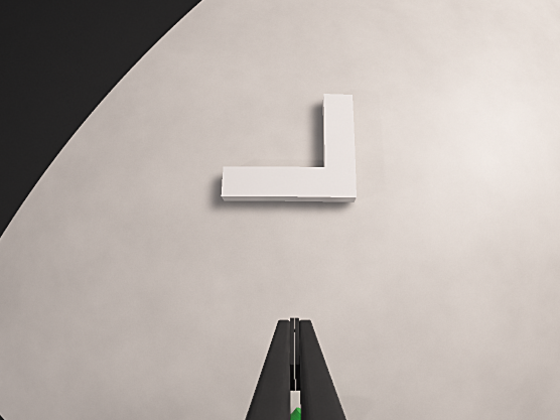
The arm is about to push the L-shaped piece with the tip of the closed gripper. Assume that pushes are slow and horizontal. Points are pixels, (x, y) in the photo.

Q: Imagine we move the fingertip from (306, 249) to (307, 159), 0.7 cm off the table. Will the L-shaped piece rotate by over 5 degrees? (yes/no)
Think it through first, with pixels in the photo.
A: In the photo, it goes mostly up.
The center of mass is at (309, 163).
The push's line passes through the center of mass.
Pushing up, through the center of mass, slides it with almost no turn.
Answer: no
